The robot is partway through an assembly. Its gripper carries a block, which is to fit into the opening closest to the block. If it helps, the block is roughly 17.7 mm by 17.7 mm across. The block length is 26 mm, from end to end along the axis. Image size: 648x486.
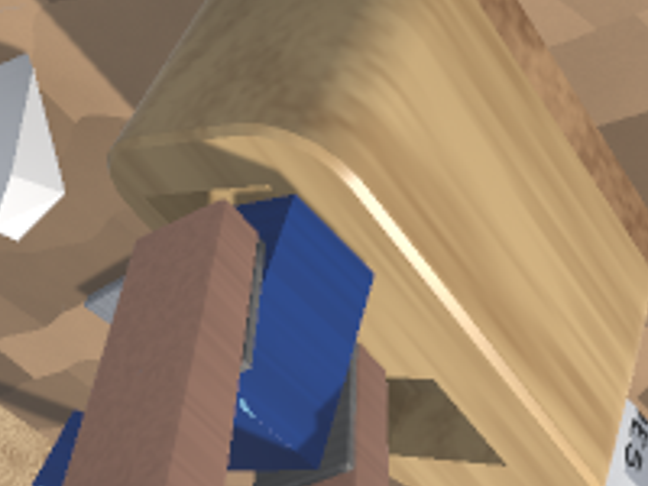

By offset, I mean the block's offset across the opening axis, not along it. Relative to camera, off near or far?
Near
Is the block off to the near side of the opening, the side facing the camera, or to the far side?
near
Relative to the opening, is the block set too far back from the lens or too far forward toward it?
Too far forward toward the lens, 9.0 mm.
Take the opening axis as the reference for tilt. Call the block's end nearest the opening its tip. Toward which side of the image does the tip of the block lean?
Left
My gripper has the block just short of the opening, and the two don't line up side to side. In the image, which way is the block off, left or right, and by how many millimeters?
Right, 3.5 mm
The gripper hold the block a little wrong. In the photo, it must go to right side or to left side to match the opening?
Left side
